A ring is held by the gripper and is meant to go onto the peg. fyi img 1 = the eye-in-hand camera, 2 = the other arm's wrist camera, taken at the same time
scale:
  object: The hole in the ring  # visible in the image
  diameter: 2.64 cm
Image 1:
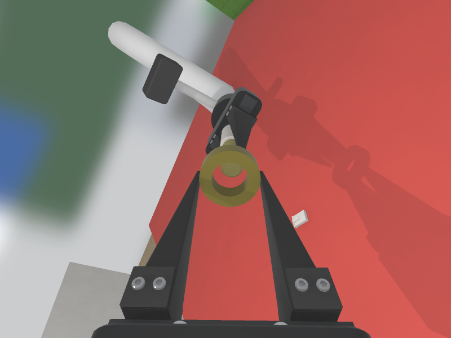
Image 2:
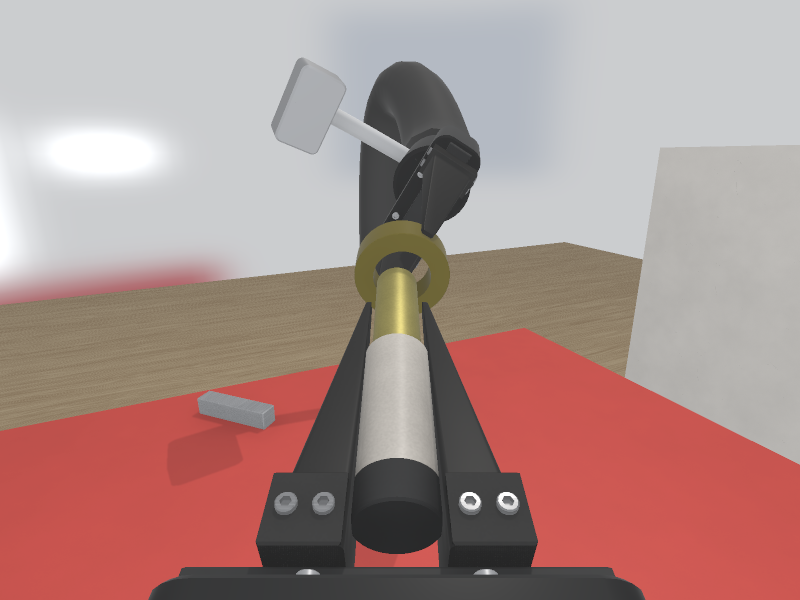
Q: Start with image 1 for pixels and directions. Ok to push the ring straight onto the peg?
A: Yes. It's lined up and straight, so guide it straight on.
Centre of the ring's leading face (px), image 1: (229, 172)
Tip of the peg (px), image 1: (231, 167)
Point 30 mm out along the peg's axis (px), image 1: (232, 184)
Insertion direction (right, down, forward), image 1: [0.02, -0.38, 0.93]
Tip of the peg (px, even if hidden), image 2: (396, 283)
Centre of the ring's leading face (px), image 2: (402, 277)
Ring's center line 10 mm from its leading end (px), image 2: (401, 267)
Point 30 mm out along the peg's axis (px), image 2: (396, 253)
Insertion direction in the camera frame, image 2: [0.00, 0.53, -0.85]
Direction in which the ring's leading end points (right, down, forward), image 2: [0.00, 0.53, -0.85]
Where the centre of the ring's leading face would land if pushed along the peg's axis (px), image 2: (402, 282)
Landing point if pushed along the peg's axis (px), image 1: (229, 170)
